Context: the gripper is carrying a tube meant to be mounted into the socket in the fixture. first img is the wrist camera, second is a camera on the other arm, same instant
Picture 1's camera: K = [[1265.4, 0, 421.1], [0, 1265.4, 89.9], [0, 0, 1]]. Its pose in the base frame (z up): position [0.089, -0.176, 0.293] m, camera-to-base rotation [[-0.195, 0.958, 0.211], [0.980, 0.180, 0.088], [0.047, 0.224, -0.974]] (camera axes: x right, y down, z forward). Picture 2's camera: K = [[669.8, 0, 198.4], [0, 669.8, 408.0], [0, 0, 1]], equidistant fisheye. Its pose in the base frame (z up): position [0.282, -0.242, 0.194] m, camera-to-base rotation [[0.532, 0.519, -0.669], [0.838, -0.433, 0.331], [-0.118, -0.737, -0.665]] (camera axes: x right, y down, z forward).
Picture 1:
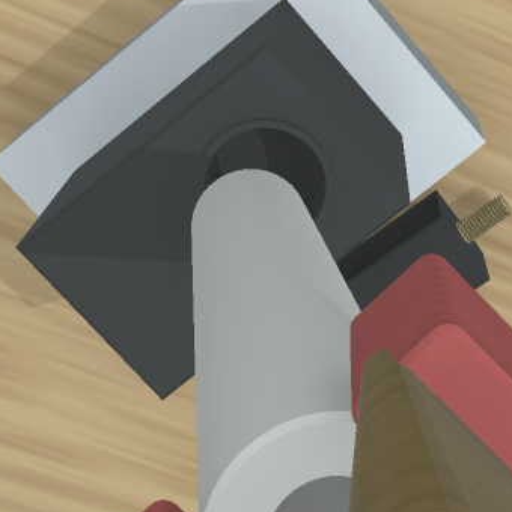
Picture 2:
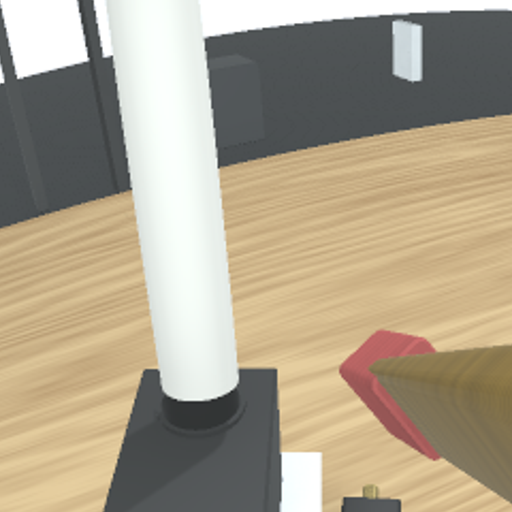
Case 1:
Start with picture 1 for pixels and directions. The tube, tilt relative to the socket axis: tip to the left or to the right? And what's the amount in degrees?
left, 6°
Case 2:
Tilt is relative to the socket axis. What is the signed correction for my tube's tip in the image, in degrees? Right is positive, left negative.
6°
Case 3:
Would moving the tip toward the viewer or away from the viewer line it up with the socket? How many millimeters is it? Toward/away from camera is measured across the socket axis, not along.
toward, 4.1 mm
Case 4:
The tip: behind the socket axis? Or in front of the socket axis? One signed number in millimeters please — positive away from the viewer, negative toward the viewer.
4.1
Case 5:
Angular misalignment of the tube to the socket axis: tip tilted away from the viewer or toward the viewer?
away
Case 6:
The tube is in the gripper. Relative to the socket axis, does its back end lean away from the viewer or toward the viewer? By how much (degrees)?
toward, 10°
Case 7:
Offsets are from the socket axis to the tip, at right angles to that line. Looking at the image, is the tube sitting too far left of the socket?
Yes
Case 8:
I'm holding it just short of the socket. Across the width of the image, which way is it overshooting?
To the left.
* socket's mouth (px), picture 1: (265, 186)
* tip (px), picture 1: (250, 226)
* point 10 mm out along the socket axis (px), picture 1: (261, 203)
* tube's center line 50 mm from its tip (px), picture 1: (269, 298)
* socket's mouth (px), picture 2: (200, 402)
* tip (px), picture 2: (200, 381)
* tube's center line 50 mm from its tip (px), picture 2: (176, 190)
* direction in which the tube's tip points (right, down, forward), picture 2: [0.11, 0.85, 0.51]
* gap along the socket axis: 10.8 mm
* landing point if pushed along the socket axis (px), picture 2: (204, 412)
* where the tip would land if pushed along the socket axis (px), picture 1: (255, 206)
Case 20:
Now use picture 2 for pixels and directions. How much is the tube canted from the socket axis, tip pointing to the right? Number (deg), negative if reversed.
-1
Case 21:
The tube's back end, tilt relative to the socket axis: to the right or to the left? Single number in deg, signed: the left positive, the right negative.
-1
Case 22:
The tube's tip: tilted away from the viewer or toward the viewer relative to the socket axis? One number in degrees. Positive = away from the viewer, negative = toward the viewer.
-11
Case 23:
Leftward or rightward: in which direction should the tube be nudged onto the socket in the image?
Leftward
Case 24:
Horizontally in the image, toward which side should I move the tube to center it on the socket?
The left.
